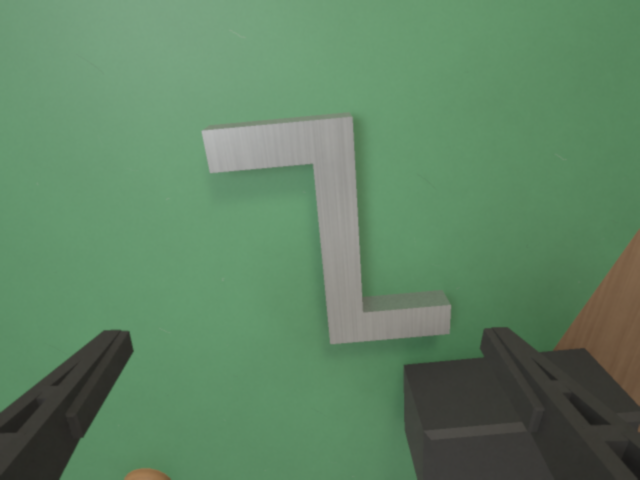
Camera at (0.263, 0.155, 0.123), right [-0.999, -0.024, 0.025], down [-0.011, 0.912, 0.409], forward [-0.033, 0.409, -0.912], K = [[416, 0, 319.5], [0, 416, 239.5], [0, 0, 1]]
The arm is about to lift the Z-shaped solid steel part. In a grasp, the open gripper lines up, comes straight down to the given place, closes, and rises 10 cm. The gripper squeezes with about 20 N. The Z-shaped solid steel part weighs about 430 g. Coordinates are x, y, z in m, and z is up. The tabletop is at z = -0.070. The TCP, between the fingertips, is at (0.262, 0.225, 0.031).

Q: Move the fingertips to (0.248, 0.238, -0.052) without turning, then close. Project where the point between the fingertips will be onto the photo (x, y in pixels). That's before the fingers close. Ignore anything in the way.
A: (338, 249)

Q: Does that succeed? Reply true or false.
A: false
